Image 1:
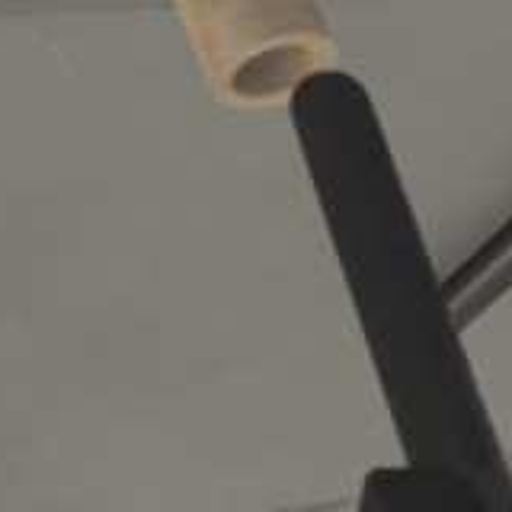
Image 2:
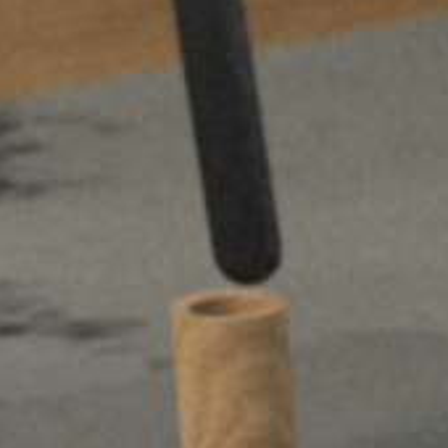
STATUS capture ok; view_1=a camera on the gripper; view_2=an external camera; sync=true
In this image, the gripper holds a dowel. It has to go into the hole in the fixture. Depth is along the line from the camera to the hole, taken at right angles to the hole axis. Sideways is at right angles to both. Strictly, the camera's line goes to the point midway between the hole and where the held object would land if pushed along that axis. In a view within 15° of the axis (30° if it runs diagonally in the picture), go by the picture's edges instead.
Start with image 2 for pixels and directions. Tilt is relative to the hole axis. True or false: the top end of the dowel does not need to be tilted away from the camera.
False
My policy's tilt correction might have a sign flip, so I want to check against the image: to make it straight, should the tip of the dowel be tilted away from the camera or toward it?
The tip should be tilted toward the camera.
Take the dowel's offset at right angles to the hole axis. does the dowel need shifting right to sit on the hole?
no
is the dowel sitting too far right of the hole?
yes
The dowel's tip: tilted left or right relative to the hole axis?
right
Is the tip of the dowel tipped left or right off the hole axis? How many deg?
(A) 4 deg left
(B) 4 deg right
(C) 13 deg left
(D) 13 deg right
B
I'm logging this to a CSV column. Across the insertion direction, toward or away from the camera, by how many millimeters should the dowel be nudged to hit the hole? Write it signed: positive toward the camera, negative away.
2
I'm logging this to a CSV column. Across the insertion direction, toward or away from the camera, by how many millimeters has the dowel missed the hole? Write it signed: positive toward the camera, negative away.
-2
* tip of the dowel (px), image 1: [319, 77]
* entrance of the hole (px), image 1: [275, 72]
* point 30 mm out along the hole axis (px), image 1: [447, 444]
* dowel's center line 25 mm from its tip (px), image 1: [428, 385]
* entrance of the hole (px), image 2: [228, 304]
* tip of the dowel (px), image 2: [252, 283]
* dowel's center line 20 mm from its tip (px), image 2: [216, 56]
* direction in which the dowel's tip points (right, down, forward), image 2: [0.16, 0.98, 0.13]
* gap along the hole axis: 1 mm
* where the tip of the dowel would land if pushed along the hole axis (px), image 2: [253, 296]
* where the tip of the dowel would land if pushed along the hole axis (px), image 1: [313, 64]
